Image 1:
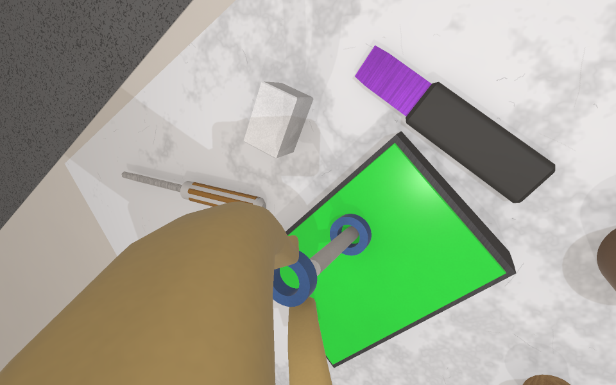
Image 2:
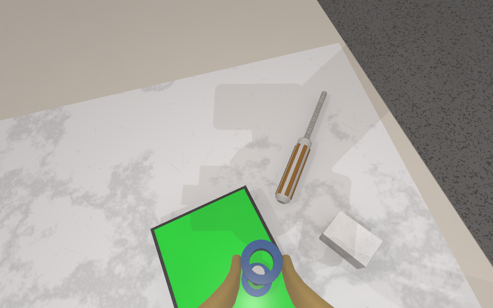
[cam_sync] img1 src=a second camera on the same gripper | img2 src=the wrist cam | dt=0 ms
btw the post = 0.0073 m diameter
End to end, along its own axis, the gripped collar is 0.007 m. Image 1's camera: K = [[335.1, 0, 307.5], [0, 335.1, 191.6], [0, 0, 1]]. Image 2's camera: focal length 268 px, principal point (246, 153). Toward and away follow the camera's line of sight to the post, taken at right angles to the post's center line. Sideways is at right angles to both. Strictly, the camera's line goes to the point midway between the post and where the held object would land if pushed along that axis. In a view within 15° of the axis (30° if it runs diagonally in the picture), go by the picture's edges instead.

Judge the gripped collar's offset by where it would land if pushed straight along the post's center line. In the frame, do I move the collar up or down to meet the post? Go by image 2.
down
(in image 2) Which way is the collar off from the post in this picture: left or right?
right
